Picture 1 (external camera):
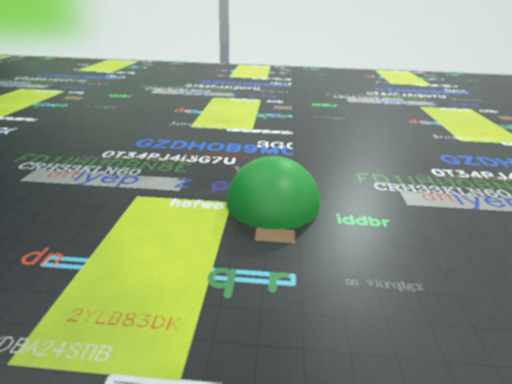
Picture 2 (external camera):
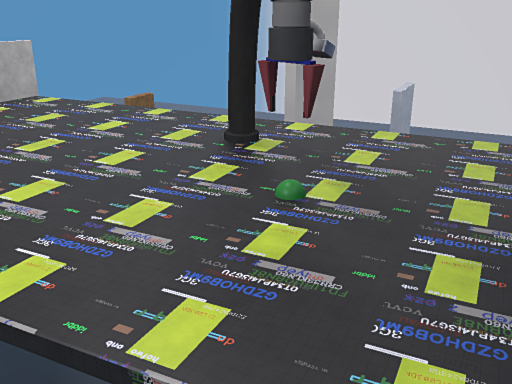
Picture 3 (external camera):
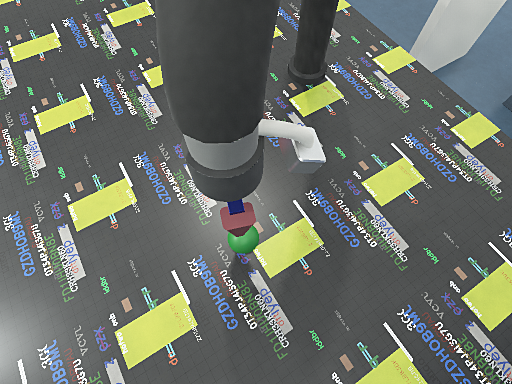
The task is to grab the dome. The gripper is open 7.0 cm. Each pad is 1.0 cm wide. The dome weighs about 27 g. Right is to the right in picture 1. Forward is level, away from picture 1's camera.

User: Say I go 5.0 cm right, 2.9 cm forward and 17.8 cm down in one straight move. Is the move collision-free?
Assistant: No
